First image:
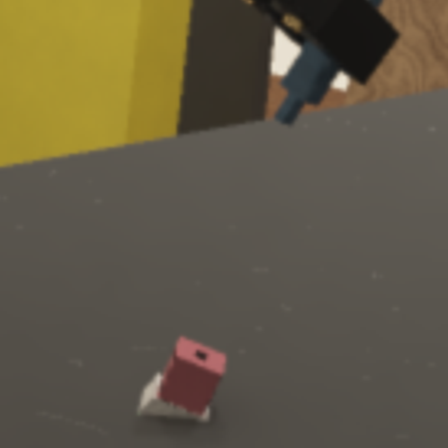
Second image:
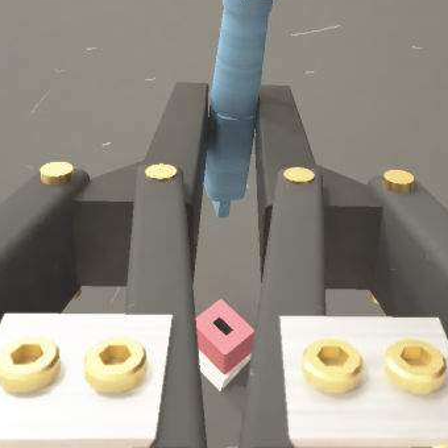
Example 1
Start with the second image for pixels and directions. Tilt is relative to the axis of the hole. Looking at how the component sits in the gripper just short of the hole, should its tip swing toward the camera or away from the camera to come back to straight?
Its tip should swing 6° away from the camera.
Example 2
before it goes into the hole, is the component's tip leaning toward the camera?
yes
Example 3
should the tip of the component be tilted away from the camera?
yes
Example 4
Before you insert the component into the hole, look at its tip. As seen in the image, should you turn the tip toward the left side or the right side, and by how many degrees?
The right side, 5 degrees
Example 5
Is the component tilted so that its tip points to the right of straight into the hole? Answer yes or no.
no
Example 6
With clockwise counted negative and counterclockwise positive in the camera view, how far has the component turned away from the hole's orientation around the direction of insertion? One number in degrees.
-29°
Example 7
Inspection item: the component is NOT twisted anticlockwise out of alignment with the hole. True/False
True
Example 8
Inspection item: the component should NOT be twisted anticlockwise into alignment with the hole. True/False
False
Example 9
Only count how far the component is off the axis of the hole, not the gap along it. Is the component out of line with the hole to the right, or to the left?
left
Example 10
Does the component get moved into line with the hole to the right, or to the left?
right
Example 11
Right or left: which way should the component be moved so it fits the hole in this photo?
right
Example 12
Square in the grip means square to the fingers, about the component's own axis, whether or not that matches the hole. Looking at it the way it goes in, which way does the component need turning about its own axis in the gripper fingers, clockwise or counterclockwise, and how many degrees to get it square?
15° clockwise
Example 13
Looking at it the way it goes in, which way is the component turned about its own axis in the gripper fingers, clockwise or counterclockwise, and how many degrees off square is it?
15° counterclockwise
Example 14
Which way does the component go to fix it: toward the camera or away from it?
Away from the camera, 7.1 mm.
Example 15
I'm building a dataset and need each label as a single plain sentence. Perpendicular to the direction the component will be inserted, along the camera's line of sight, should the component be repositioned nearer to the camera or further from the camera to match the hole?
It should be repositioned further from the camera.
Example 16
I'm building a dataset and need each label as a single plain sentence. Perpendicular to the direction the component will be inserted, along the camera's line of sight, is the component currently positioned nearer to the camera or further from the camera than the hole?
It is positioned nearer to the camera.
